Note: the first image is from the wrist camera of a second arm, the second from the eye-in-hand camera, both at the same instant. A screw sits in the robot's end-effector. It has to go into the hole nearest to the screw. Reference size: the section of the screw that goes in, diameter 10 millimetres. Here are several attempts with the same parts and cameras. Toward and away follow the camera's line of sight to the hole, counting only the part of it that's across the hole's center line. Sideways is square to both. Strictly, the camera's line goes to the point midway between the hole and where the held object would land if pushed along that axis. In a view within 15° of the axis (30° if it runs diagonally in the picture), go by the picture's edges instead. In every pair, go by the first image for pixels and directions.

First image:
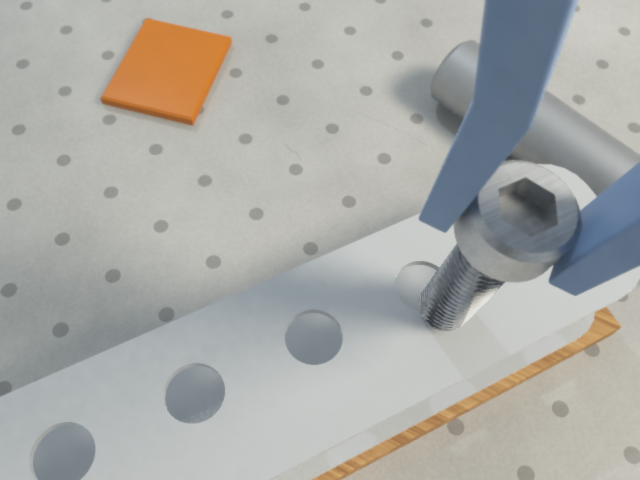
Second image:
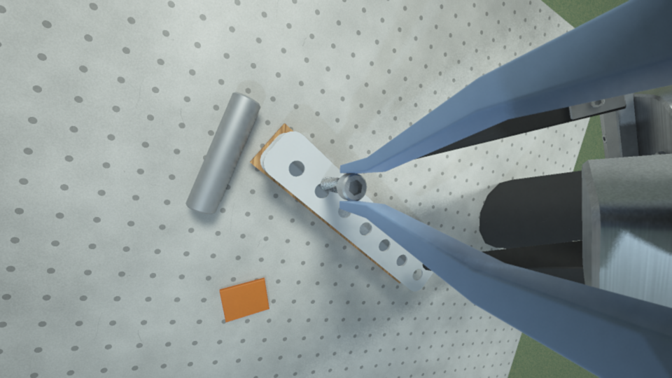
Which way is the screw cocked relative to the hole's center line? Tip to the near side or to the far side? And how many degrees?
far side, 2°

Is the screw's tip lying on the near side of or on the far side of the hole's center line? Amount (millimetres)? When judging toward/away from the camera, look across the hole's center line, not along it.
near side, 2.7 mm

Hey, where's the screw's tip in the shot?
x=443, y=307

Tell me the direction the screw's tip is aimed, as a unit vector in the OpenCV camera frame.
[-0.10, 0.41, 0.91]

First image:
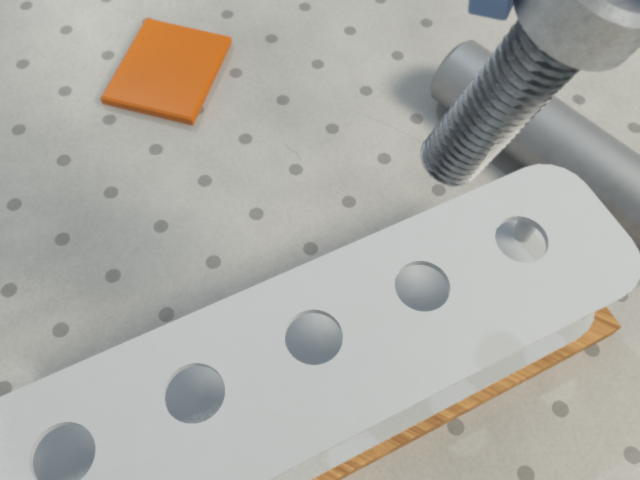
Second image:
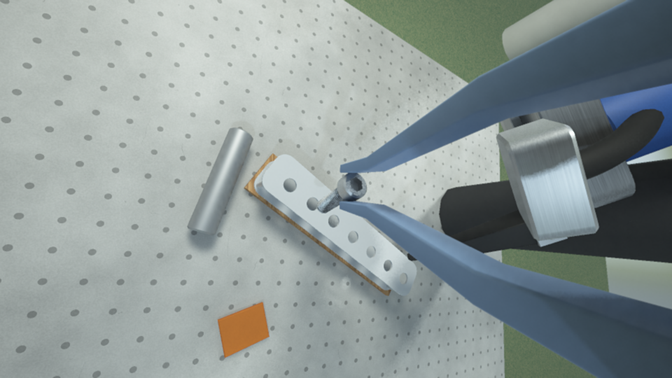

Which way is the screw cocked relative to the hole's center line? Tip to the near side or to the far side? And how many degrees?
0°

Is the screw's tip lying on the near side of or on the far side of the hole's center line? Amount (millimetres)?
far side, 7.4 mm

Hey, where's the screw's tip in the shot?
x=447, y=161

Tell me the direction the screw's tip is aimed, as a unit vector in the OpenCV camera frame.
[-0.25, 0.38, 0.89]

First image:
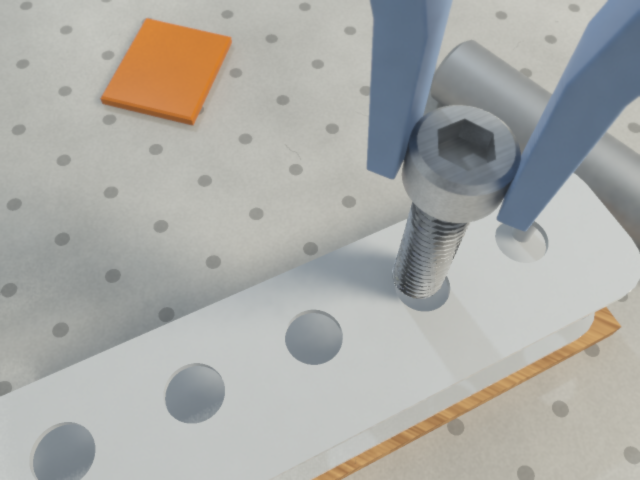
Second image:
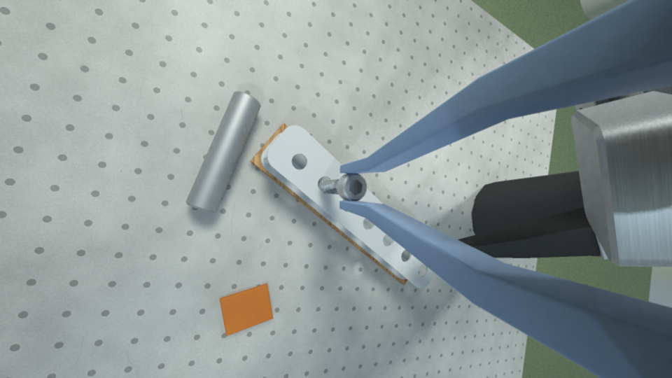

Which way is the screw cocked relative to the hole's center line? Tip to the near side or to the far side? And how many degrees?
0°

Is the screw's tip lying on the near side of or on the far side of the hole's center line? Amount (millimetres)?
far side, 0.4 mm

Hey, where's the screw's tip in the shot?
x=417, y=276

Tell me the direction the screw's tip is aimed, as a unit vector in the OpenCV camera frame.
[-0.03, 0.48, 0.88]

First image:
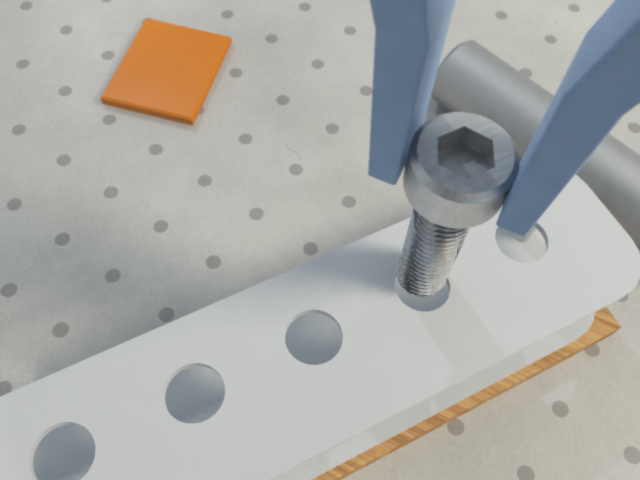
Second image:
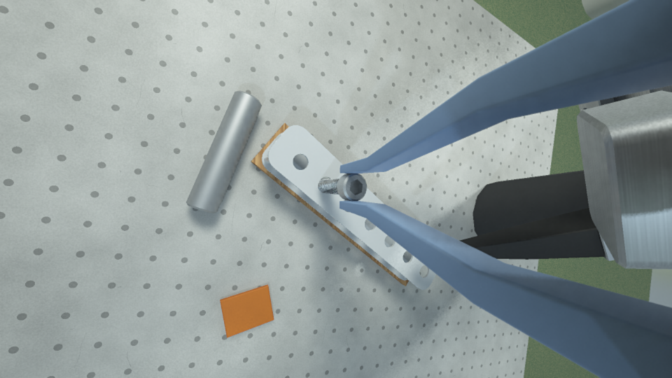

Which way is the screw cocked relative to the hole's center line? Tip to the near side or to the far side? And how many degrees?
far side, 2°

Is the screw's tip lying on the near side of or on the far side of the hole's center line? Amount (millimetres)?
far side, 1.9 mm

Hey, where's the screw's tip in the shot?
x=420, y=274

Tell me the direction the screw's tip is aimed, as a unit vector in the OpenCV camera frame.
[-0.01, 0.45, 0.89]

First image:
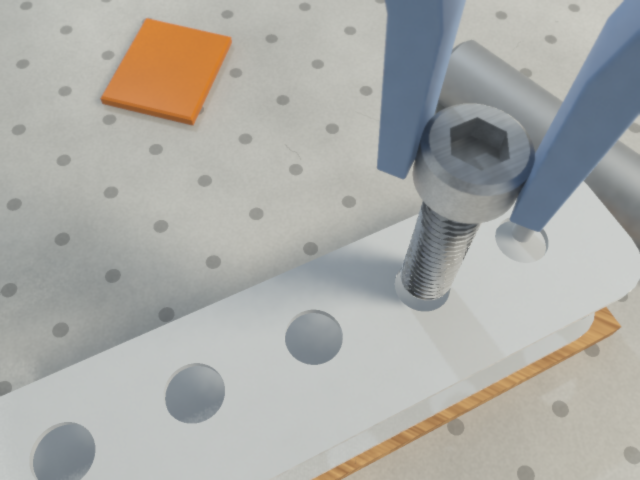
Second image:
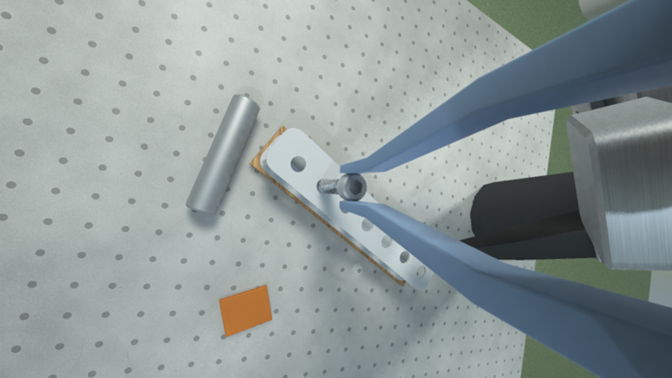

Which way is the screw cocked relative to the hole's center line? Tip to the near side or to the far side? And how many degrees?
0°

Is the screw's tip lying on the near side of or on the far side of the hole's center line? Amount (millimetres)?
0.0 mm

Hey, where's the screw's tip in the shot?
x=425, y=277

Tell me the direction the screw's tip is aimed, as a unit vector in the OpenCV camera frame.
[-0.03, 0.48, 0.88]
